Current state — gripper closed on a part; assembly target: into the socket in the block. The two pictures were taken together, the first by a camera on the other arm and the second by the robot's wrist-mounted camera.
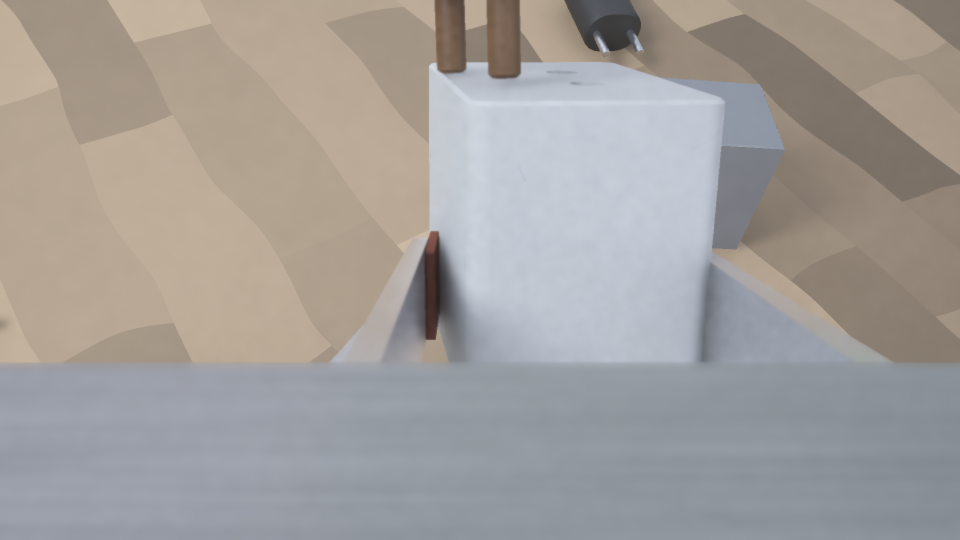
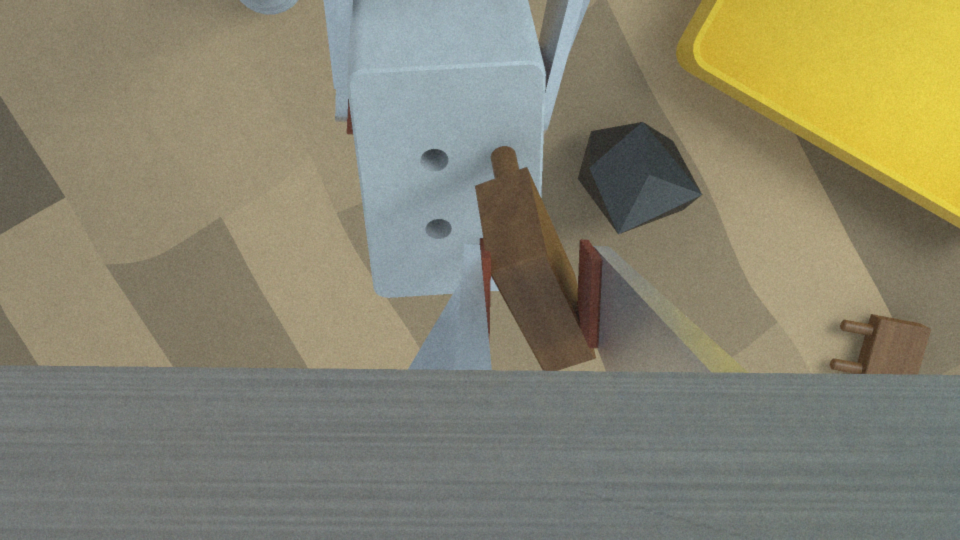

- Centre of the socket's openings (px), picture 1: (573, 77)
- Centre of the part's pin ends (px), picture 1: (476, 75)
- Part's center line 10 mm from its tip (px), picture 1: (475, 10)
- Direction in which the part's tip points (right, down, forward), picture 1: [0.03, 0.96, 0.27]
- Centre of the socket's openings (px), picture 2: (436, 195)
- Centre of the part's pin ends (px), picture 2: (517, 185)
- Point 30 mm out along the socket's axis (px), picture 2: (443, 300)
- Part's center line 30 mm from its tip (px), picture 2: (540, 293)
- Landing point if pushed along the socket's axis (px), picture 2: (517, 183)
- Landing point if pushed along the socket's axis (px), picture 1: (476, 79)

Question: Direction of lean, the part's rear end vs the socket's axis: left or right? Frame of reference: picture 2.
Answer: Right

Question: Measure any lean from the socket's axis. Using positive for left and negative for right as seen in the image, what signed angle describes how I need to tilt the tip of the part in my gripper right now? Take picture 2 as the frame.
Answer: -1.6°

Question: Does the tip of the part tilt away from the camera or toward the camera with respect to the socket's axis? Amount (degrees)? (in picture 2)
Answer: Toward, 2.4 deg

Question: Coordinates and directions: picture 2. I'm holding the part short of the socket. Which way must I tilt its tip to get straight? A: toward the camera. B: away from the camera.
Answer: B

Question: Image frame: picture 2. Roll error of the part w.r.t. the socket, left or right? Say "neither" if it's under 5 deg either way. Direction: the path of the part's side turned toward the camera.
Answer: Left

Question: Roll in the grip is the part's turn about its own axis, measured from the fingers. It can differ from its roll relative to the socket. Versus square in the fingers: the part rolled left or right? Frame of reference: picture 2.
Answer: Left
